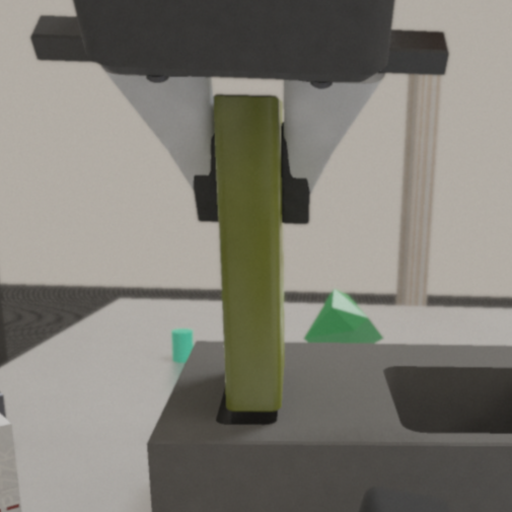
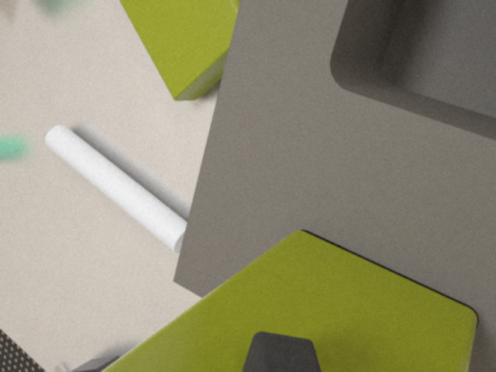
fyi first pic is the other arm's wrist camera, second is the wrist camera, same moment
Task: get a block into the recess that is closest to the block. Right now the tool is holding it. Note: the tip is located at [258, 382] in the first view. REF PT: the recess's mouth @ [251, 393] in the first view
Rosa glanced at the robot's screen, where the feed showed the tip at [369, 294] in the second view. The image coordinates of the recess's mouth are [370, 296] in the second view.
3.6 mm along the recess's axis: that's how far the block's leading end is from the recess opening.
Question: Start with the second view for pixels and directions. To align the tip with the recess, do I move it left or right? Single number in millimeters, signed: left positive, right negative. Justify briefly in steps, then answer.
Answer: Tip at [369, 294], recess at [370, 296]
Gap along the axis ≈ 3.6 mm
Pushed straight in, it lands at [373, 288]
Its miss has a component of 2.5 px right
Scale that way ≈ 4.3 px/mm
Offset = 2.5 / 4.3 = 0.6 mm
Final answer: 0.6
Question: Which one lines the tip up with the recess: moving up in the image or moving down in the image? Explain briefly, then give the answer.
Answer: Tip at [369, 294], recess at [370, 296]
Gap along the axis ≈ 3.6 mm
Pushed straight in, it lands at [373, 288]
Its miss has a component of 8.1 px up in the image
Scale that way ≈ 3.95 px/mm
Offset = 8.1 / 3.95 = 2.1 mm
Final answer: Down
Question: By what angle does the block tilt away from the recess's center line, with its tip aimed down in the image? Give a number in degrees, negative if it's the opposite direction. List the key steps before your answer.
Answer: Tip at [369, 294]
30 mm back along its center line: [325, 360]
If it were straight, that would be at [324, 358]
The difference has a component of 2.4 px down in the image
At about 5.06 px/mm, that's 2.4 / 5.06 = 0.5 mm
Its tail end leans asin(0.5 / 30) = 1° that way, so its tip points up in the image
Final answer: -1
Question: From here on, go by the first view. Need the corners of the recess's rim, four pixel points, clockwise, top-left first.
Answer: [230, 368], [281, 368], [276, 425], [214, 424]
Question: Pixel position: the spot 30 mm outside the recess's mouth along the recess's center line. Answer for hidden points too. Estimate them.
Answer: [250, 298]
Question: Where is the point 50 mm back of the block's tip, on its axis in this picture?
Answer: [254, 217]
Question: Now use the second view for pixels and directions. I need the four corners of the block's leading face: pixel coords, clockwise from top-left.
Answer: [295, 229], [477, 313], [451, 366], [279, 278]
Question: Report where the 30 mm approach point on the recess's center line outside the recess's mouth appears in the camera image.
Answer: [328, 357]
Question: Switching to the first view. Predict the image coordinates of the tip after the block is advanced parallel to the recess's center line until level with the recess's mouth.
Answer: [258, 393]
